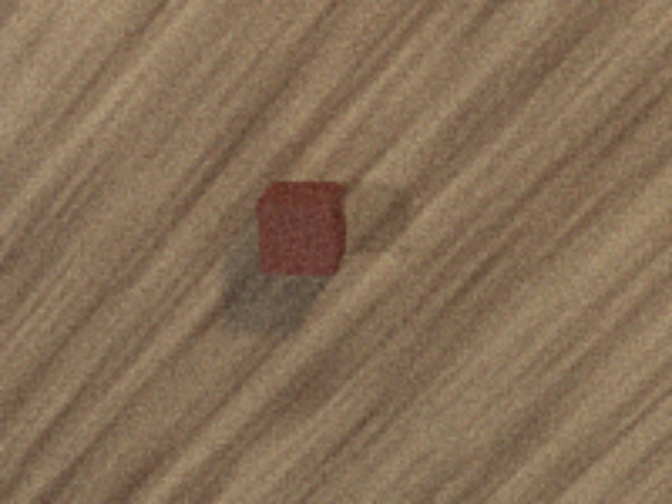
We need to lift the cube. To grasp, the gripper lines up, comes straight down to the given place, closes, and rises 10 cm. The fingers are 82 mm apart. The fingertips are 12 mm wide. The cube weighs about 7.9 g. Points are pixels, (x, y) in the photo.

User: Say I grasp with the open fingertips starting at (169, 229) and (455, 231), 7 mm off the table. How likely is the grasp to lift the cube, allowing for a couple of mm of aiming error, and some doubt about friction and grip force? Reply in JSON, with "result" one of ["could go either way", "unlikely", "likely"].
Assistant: {"result": "likely"}
